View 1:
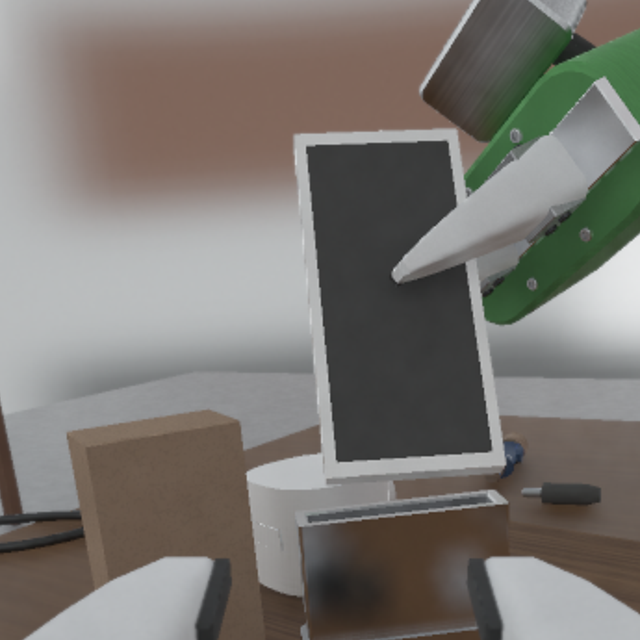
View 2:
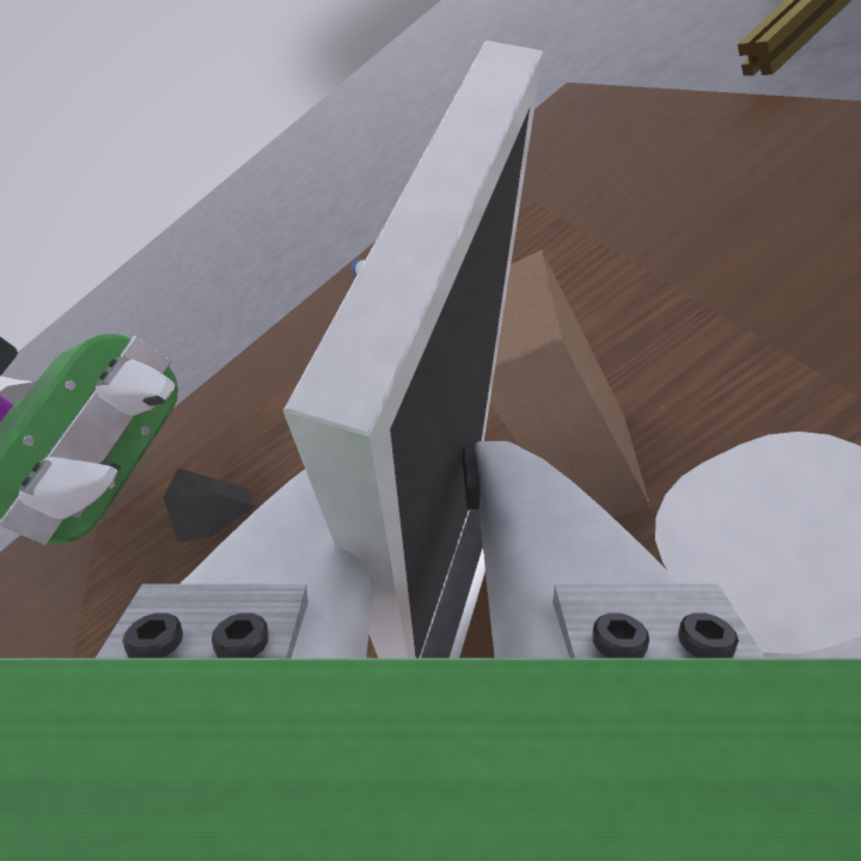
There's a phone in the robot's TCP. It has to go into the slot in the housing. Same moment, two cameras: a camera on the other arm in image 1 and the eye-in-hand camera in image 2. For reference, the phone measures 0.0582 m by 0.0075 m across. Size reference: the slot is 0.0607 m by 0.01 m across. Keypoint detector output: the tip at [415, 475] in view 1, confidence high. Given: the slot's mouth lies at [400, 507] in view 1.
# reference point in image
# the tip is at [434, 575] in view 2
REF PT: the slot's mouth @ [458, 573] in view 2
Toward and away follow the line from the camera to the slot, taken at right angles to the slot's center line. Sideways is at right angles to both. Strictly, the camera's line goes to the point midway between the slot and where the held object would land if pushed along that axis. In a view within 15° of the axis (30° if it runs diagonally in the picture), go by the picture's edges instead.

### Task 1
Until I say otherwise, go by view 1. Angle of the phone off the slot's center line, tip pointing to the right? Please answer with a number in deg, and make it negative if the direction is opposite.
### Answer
3
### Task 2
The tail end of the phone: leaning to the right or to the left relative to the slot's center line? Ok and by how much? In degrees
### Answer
Left, 3°
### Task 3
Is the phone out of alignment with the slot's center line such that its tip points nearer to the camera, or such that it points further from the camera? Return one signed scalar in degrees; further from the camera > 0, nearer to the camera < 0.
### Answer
-33
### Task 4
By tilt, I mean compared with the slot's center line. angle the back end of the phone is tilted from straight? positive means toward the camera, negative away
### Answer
-33°
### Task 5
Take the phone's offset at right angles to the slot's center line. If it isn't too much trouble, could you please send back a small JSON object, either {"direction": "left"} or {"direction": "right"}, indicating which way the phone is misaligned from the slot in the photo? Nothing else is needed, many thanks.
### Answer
{"direction": "right"}
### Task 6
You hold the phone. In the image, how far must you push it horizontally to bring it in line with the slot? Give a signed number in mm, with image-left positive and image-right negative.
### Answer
+5.5 mm
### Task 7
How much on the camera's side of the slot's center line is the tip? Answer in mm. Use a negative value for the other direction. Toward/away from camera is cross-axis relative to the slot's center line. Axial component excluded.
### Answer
-0.7
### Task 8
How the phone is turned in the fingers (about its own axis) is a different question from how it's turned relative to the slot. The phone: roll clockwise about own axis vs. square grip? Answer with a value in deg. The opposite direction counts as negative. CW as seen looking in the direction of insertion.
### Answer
19
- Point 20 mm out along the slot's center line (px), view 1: [396, 447]
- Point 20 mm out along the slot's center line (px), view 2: [423, 540]
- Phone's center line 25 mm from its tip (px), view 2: [434, 544]
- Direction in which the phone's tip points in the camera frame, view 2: [0.00, 0.51, 0.86]
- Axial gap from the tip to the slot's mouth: 10.2 mm
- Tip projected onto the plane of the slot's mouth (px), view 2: [451, 591]
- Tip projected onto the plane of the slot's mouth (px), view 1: [417, 505]
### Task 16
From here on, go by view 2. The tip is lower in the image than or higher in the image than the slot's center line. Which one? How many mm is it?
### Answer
Lower, 4.9 mm
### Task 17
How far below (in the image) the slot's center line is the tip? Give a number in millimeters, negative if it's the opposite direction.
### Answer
4.9
